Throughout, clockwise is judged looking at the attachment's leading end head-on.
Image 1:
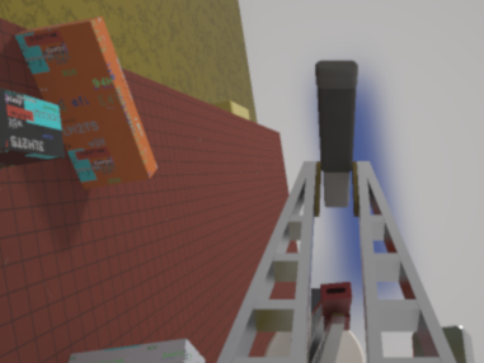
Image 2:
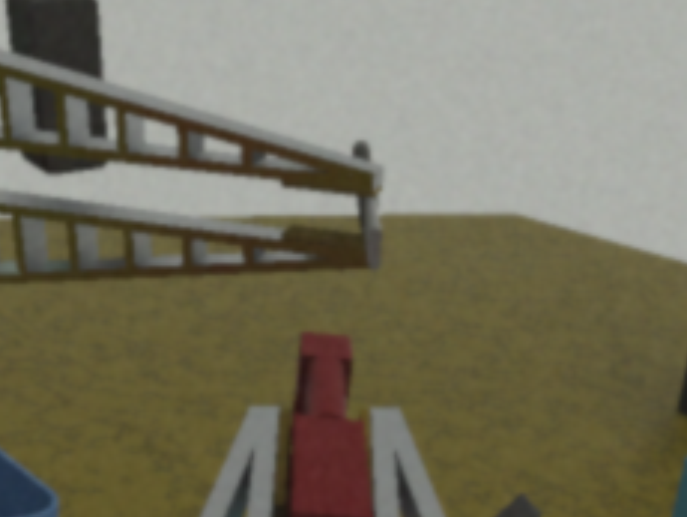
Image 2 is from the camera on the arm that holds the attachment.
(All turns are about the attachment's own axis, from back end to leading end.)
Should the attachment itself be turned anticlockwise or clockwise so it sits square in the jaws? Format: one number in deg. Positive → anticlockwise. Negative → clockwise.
-5
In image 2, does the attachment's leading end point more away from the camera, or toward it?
away
